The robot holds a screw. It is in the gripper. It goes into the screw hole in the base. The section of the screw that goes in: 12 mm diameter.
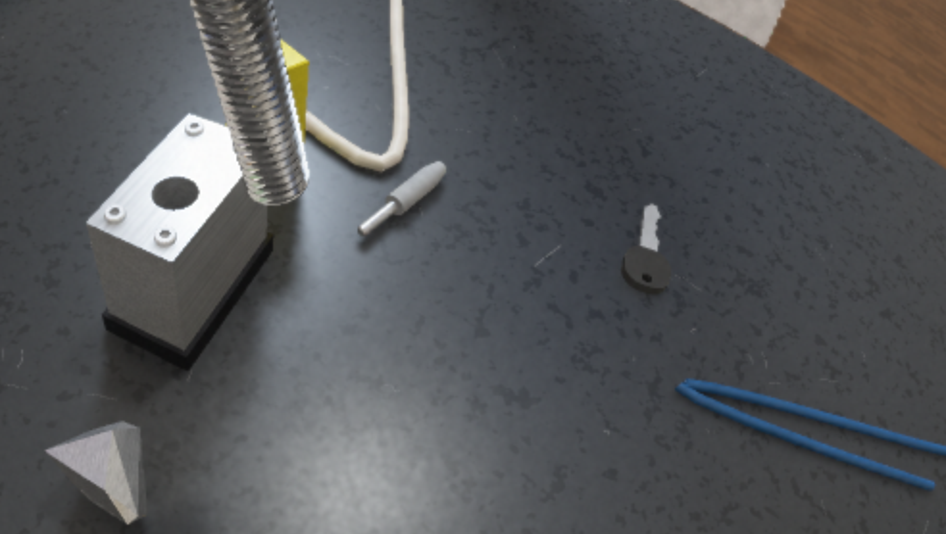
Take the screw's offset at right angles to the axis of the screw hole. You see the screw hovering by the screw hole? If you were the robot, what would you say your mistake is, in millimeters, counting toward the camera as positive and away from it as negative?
+41.0 mm
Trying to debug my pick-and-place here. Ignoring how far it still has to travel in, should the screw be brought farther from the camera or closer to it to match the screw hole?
Farther
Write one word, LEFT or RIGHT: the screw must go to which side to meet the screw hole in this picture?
LEFT
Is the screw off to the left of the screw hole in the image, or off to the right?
It's off to the right.
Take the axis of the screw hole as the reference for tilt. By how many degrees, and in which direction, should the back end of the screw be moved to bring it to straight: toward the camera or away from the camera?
1.6°, away from the camera
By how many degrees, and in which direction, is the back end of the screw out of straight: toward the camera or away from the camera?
1.6°, toward the camera
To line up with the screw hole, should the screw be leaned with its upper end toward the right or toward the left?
Its upper end should be leaned toward the right.
